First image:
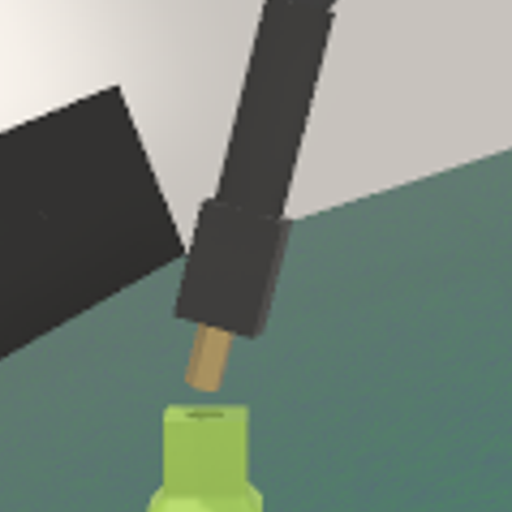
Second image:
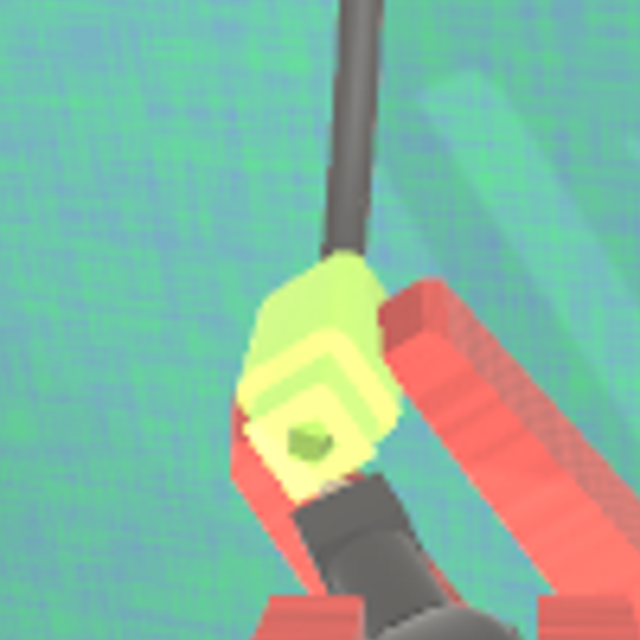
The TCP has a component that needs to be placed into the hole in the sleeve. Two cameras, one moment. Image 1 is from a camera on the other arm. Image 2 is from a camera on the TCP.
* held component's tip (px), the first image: (202, 386)
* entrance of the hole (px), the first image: (206, 414)
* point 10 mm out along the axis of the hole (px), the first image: (205, 308)
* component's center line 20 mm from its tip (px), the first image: (257, 174)
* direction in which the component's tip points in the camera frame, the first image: [-0.25, 0.95, 0.20]
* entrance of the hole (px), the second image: (310, 442)
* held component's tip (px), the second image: (333, 497)
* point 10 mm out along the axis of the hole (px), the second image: (300, 489)
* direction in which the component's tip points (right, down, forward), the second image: [-0.23, -0.24, 0.94]
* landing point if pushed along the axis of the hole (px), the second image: (336, 481)
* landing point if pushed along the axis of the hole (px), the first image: (203, 422)
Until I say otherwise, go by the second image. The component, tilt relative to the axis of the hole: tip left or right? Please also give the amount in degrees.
11 degrees left
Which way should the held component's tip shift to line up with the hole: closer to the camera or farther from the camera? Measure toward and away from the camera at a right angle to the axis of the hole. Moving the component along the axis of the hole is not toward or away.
closer
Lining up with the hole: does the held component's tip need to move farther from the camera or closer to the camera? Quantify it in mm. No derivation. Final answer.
2.9 mm closer
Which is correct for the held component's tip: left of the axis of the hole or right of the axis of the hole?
right
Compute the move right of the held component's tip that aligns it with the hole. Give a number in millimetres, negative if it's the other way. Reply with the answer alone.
-2.6
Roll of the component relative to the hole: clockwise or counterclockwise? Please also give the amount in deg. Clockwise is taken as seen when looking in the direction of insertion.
Hard to tell from this view: probably between 26 degrees clockwise and 11 degrees counterclockwise. I'd look again from closer, or from another side.
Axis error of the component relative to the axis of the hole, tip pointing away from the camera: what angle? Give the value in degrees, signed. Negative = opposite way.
9
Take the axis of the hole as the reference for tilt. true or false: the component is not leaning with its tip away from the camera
false
